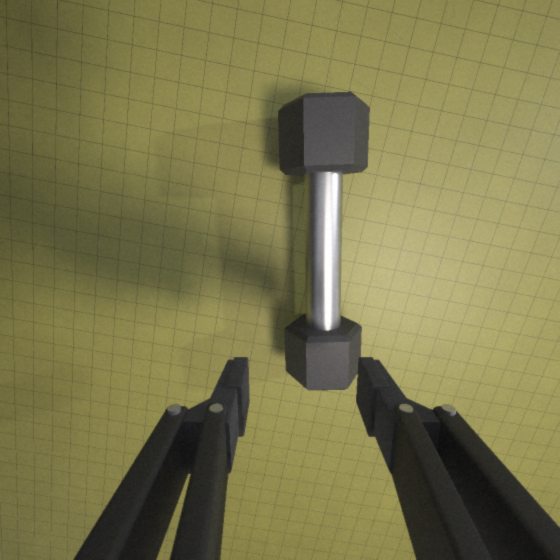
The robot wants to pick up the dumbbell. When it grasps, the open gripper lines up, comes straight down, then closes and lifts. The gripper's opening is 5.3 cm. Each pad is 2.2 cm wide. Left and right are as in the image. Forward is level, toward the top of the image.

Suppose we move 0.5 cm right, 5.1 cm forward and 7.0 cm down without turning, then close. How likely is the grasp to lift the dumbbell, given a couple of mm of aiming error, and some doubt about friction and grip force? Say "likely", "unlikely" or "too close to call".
likely

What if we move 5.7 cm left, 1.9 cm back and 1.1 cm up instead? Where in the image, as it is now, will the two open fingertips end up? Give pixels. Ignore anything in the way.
(129, 428) and (240, 428)

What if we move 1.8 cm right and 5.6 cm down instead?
(284, 332) and (364, 332)
